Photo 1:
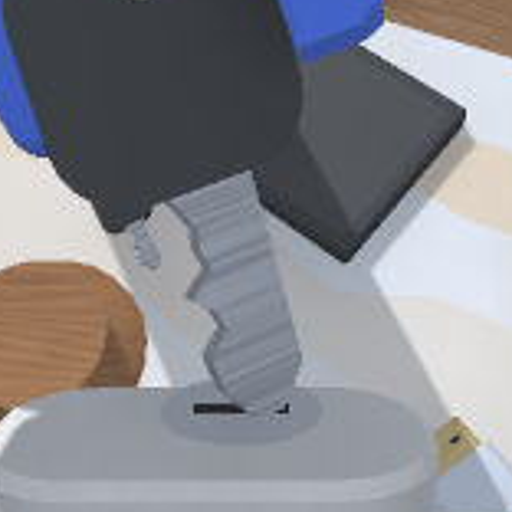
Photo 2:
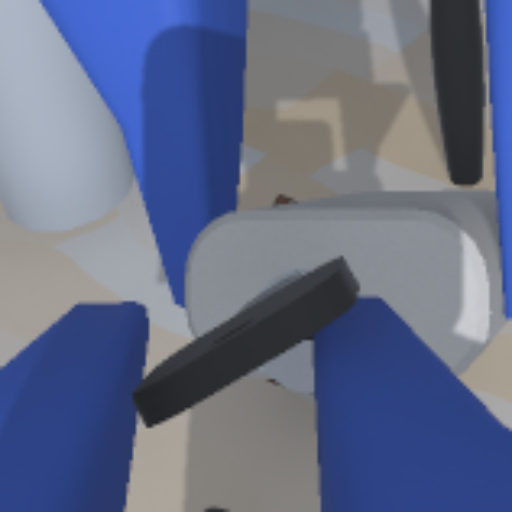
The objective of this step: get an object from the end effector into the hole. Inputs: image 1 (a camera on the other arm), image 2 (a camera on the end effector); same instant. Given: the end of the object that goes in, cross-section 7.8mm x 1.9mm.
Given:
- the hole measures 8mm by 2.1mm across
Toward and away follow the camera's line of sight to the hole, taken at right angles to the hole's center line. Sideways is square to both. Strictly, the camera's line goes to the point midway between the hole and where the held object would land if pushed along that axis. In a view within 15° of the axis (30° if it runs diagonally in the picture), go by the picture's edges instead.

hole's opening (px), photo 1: (241, 409)
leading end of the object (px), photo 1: (266, 410)
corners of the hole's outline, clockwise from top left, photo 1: (194, 404), (288, 403), (289, 414), (192, 414)
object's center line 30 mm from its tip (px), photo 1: (155, 35)
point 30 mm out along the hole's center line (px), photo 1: (236, 44)
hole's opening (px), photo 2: (306, 330)
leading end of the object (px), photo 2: (282, 290)
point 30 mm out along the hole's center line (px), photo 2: (193, 390)
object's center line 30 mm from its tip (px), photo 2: (248, 338)
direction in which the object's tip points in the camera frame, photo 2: [0.08, 0.11, 0.99]
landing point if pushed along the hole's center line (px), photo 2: (287, 287)
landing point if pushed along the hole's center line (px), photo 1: (266, 433)

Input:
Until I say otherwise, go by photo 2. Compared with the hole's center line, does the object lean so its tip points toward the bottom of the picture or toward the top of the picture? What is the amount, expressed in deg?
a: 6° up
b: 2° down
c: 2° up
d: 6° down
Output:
a

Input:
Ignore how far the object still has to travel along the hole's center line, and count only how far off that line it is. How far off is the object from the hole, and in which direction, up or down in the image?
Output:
5 mm up

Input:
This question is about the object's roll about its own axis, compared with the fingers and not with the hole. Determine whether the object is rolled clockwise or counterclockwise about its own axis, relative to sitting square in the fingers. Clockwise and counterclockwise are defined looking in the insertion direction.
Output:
counterclockwise

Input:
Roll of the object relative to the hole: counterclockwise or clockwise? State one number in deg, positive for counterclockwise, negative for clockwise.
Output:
29

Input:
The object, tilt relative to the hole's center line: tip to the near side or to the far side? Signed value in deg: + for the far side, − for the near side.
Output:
14

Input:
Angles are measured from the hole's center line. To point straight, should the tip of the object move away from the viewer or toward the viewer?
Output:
toward
